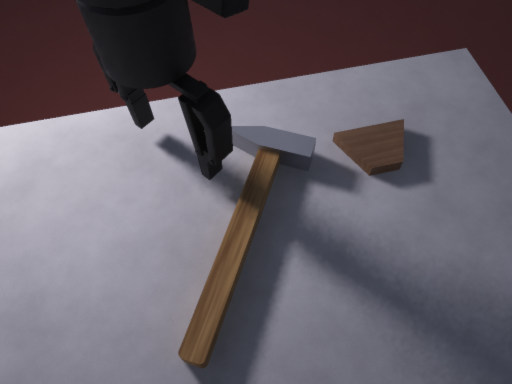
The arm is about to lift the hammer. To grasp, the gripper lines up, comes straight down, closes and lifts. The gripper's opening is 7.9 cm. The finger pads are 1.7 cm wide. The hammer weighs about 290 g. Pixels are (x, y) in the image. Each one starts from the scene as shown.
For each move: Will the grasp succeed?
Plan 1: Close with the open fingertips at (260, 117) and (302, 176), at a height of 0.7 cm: Yes.
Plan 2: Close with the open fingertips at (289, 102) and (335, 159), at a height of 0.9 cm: No.
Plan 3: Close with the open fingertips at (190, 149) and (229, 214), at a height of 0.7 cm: No.
